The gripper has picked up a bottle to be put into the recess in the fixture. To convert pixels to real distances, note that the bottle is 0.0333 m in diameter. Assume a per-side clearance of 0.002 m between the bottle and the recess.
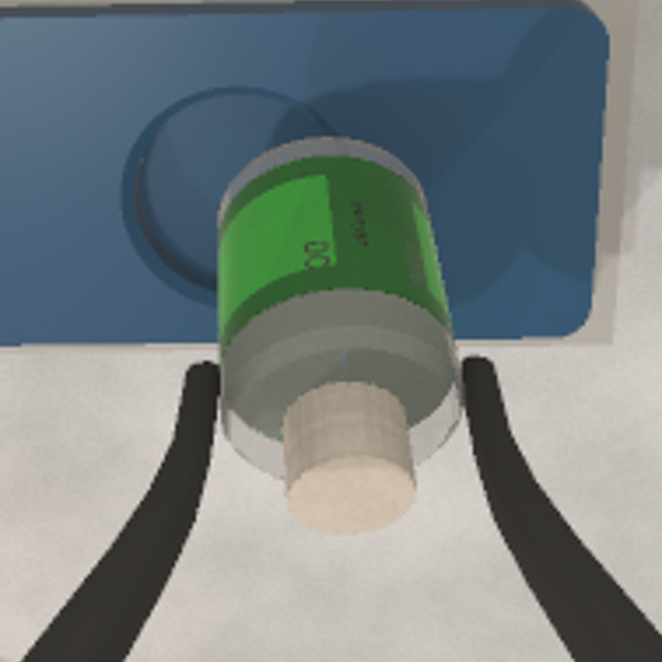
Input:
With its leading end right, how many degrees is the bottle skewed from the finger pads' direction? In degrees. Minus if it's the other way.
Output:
-4
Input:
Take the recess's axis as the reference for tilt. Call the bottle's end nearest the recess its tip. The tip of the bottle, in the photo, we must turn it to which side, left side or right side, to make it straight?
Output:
right
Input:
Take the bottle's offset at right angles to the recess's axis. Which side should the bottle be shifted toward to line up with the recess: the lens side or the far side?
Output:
the far side
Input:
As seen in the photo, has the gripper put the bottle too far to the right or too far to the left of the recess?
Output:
It has put it too far to the right.
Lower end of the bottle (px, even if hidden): (322, 211)
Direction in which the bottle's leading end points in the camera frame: [-0.07, -0.65, 0.76]
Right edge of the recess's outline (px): (350, 215)
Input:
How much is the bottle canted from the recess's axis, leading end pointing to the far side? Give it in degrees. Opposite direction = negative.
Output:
-18
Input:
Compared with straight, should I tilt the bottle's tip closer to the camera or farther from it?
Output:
Farther from the camera.
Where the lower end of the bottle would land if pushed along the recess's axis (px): (322, 189)
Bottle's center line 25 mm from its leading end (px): (333, 324)
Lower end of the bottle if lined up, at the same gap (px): (237, 225)
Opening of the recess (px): (241, 202)
